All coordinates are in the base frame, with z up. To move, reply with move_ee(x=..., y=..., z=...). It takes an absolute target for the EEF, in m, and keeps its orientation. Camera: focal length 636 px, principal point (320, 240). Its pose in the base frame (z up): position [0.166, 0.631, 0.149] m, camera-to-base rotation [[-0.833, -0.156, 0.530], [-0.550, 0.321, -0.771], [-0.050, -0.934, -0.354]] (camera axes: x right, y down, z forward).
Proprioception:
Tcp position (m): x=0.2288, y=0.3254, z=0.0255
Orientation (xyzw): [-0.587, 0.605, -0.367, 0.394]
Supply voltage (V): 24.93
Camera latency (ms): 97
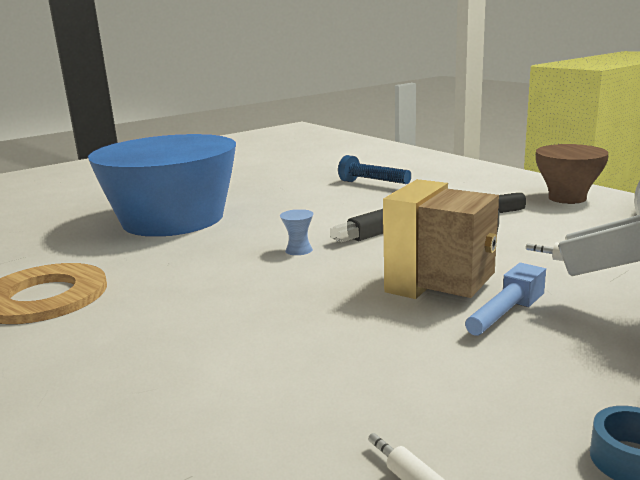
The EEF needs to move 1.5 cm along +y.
move_ee(x=0.2288, y=0.3404, z=0.0255)
